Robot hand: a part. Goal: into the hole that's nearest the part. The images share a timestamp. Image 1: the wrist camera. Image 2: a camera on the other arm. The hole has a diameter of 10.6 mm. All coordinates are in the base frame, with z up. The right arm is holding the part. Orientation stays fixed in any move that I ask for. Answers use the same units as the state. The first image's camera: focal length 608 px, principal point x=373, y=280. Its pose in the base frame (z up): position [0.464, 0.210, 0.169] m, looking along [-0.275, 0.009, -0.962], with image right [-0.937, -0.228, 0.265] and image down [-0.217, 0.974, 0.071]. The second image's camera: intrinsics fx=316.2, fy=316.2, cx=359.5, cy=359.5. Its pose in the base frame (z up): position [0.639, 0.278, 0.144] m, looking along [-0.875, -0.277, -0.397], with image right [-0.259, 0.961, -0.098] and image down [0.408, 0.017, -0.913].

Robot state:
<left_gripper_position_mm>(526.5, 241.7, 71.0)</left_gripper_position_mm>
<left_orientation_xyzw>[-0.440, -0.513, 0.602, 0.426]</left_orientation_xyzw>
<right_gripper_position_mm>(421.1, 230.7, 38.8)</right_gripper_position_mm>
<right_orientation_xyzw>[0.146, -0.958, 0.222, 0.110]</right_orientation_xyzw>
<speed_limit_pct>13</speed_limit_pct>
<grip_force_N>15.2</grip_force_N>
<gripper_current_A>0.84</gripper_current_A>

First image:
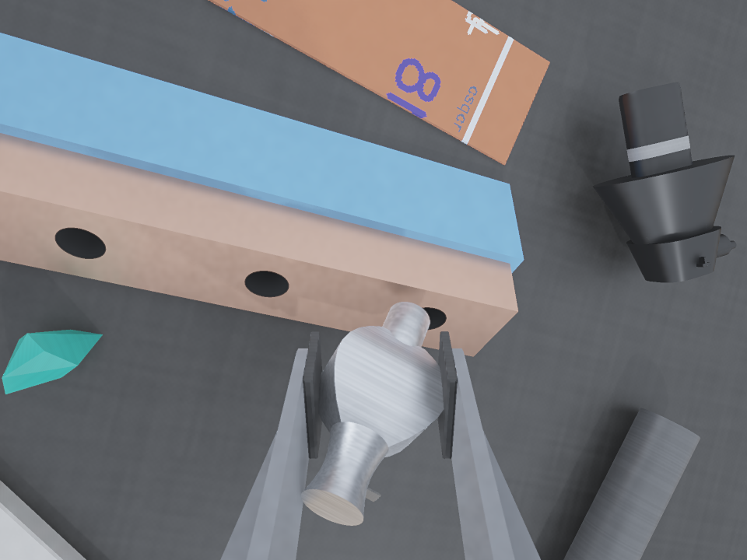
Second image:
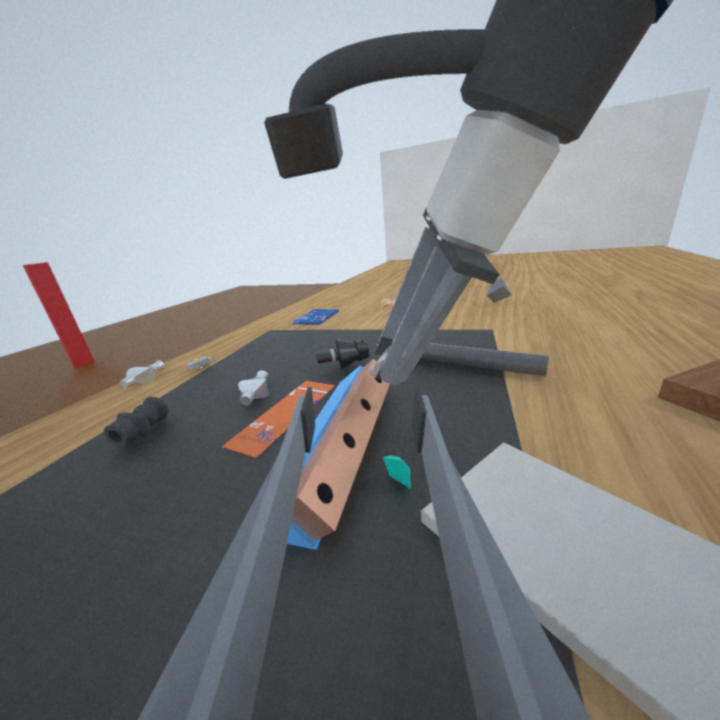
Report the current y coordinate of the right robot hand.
230.7

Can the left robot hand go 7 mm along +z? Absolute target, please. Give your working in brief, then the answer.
Now at (526.5, 241.7, 71.0)
Move by (0.0, 0.0, 7.0)
x: 526.5 + 0.0 = 526.5
y: 241.7 + 0.0 = 241.7
z: 71.0 + 7.0 = 78.0
Answer: (526.5, 241.7, 78.0)
